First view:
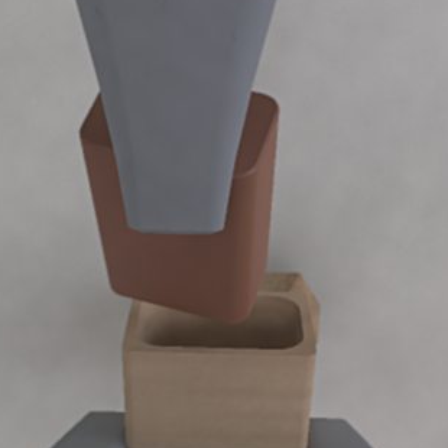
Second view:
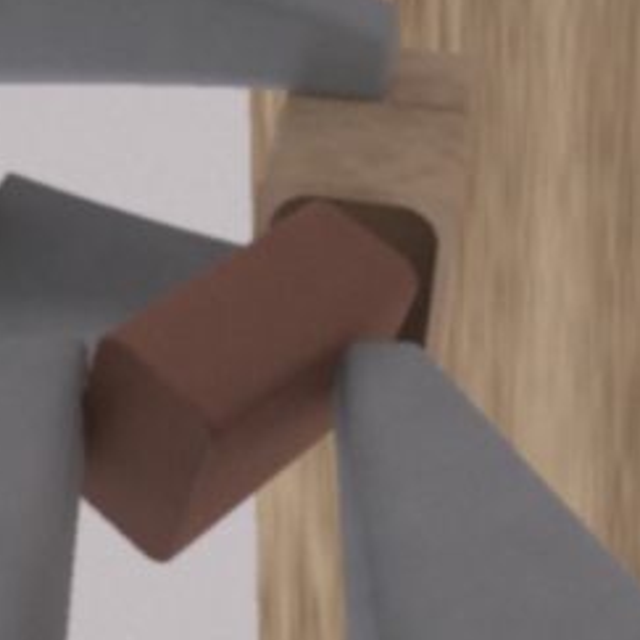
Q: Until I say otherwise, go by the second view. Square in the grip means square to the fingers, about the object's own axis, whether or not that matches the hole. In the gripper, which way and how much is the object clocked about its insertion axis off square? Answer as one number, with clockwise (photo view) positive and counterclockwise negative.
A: 17°

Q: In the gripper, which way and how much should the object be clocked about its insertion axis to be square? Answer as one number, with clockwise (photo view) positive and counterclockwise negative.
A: -17°

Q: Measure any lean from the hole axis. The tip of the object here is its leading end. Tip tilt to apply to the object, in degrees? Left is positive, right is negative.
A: +29°

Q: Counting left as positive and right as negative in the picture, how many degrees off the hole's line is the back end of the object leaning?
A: 29°

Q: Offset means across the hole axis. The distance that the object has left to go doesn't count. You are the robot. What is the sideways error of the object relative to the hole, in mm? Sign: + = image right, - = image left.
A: -0.8 mm

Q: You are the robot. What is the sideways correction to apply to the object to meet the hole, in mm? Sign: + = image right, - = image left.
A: +0.8 mm

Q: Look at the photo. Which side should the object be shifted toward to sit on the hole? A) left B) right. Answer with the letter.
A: B

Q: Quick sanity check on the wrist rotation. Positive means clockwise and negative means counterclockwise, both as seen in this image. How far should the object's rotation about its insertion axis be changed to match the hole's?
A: -16°

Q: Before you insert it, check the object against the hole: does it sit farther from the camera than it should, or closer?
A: Closer
